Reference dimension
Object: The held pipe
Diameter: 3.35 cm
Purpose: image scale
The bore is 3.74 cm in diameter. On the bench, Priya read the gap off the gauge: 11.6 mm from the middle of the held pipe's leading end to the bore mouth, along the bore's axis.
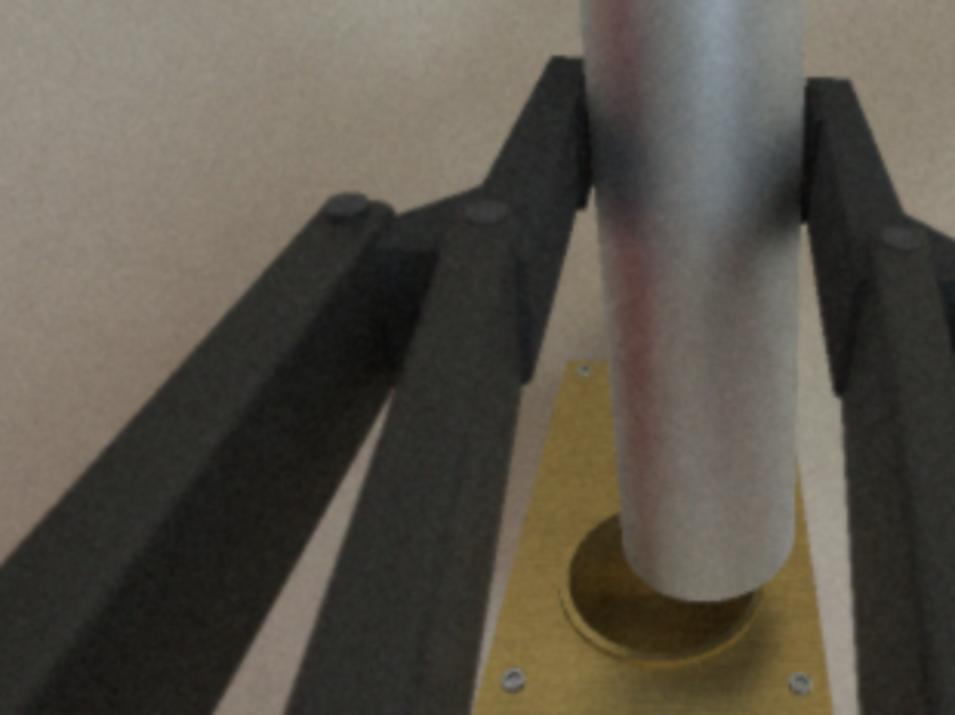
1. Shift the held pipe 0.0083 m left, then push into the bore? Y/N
No. Swing the held pipe's tail end 6° right, pivoting on its leading end. Then make that move, and guide it straight in.

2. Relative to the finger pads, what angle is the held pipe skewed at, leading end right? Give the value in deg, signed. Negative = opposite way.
6

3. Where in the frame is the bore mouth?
(663, 570)

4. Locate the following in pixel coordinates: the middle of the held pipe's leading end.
(709, 530)

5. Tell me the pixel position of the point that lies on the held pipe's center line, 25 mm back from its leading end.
(706, 426)

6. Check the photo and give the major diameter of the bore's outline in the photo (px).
187

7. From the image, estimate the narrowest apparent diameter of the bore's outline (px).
149

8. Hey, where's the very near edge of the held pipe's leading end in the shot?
(705, 601)

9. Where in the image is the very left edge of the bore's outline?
(569, 565)

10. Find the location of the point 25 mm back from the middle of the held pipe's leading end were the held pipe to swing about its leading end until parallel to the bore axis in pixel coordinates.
(719, 425)

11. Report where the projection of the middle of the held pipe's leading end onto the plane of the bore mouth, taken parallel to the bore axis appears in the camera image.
(704, 574)
